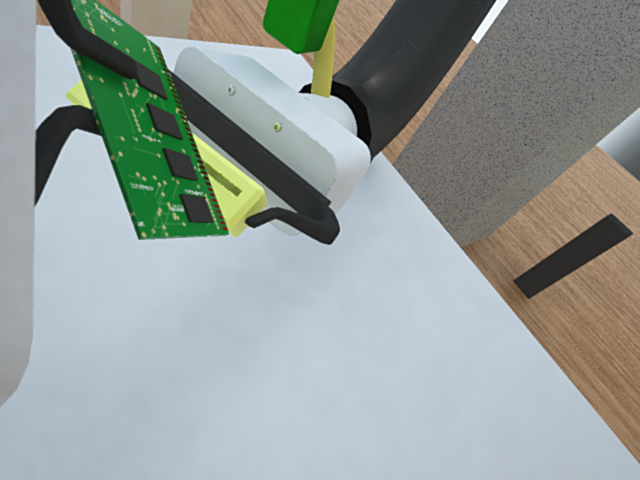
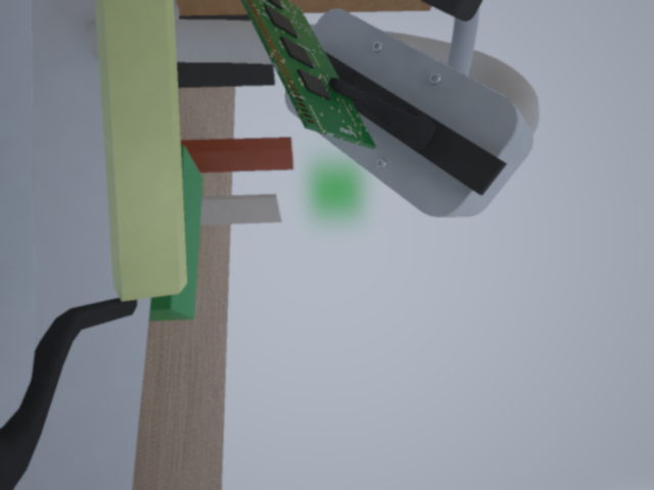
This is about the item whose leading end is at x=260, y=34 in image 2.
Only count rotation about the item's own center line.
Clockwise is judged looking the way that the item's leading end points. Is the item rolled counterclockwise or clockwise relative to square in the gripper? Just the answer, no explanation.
counterclockwise

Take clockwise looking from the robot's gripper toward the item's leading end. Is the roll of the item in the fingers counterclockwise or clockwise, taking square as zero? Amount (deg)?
counterclockwise, 23°

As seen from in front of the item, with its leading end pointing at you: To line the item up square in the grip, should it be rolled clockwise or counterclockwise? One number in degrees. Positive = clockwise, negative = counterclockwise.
-23

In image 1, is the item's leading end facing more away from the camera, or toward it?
away

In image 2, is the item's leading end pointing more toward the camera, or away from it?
toward
